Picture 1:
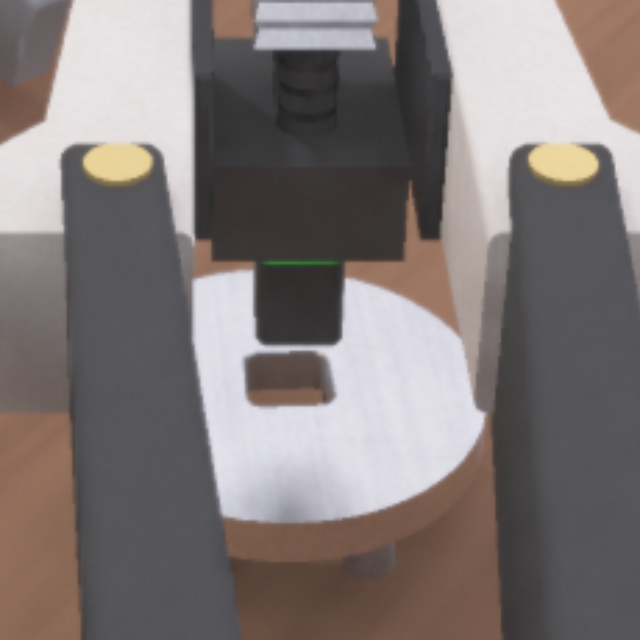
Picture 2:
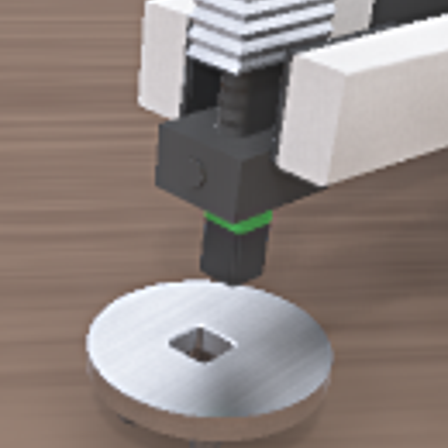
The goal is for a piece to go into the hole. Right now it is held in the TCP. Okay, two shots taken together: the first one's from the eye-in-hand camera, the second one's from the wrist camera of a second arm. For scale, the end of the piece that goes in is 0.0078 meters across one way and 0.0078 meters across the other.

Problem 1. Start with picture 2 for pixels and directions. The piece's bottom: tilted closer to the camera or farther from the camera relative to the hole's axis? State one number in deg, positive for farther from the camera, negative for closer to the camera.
-2
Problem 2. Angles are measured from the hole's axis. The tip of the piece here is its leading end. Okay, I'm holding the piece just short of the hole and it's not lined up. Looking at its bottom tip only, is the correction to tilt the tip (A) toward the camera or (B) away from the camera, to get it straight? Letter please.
B
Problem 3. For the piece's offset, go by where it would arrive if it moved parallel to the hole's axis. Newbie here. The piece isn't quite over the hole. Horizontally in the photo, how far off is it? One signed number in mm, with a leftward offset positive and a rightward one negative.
-3.5 mm
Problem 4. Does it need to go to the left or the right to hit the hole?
left
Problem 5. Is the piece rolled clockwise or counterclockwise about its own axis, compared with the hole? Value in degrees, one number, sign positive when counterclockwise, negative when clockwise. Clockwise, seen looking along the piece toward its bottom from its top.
-3
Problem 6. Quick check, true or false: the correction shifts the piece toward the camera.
True
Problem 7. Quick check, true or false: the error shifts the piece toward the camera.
False
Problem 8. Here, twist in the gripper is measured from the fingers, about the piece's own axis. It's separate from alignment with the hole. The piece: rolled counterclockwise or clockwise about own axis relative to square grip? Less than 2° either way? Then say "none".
none
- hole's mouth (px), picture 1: (288, 378)
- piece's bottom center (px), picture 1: (296, 321)
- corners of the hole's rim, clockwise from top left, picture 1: (242, 354), (325, 351), (336, 403), (249, 406)
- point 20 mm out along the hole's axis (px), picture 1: (292, 201)
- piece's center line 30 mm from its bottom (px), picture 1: (306, 34)
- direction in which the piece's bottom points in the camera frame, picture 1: [0.00, 0.87, 0.50]
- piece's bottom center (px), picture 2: (231, 272)
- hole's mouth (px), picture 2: (201, 343)
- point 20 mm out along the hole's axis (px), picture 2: (211, 231)
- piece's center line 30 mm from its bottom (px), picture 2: (255, 81)
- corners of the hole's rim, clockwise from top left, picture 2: (165, 343), (199, 324), (237, 344), (204, 364)
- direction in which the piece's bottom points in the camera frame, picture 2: [-0.06, 0.79, 0.61]
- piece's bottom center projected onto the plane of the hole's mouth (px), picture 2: (225, 330)
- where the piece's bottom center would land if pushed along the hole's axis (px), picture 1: (294, 415)
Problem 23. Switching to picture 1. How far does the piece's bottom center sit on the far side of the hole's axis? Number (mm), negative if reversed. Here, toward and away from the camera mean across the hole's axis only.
-5.7
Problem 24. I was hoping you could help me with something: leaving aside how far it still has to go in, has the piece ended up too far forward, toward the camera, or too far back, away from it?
forward
